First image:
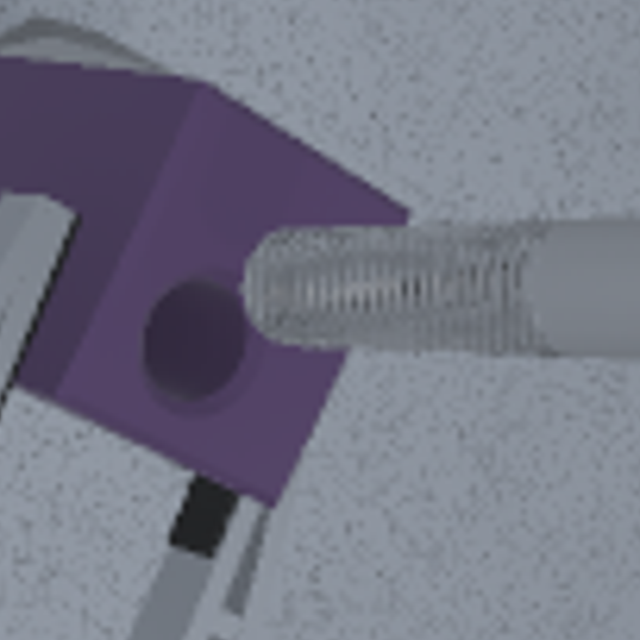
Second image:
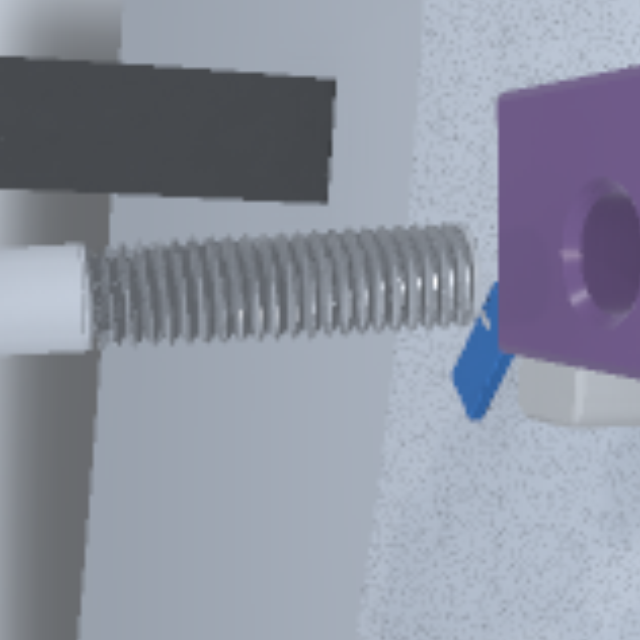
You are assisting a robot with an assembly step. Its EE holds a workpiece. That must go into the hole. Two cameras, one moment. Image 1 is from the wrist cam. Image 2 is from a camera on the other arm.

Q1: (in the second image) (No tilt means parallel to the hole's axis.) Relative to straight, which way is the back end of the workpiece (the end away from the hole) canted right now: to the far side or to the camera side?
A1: Far side
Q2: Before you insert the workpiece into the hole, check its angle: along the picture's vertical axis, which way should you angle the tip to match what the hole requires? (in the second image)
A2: Down
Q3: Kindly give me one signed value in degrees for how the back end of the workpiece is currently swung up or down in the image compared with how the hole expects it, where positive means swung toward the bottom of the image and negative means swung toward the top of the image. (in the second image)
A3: +3°
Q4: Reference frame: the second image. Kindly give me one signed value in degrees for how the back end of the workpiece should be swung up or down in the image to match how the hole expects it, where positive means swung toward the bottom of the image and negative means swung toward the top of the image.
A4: -3°
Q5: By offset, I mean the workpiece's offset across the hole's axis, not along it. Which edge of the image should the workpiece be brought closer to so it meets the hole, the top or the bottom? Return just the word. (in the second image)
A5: top
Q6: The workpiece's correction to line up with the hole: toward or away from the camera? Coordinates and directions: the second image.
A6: Toward
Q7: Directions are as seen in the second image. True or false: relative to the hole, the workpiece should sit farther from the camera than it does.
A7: False
